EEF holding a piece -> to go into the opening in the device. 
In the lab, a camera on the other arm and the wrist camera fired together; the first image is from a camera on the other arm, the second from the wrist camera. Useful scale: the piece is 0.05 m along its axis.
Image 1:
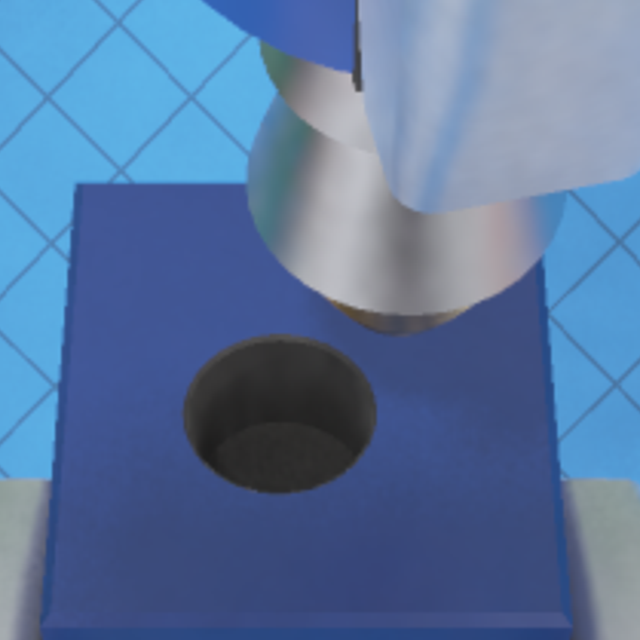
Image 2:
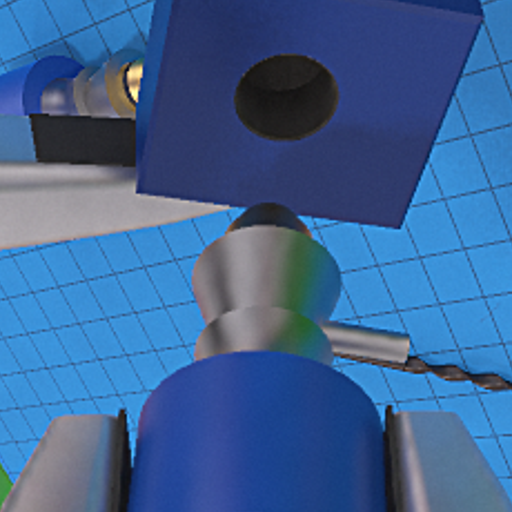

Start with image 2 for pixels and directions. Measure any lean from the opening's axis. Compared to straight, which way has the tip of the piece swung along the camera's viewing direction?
Away from the camera
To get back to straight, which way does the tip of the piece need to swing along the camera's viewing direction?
Toward the camera
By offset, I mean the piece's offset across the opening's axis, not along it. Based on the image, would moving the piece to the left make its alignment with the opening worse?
Yes
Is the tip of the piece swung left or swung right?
It's swung right.
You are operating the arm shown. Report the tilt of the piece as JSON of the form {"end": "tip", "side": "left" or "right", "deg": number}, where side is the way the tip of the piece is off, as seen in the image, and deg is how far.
{"end": "tip", "side": "right", "deg": 5}
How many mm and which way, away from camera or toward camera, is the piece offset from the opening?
5.9 mm away from the camera.
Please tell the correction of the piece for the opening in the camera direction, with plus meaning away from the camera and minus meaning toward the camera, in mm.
-5.9 mm
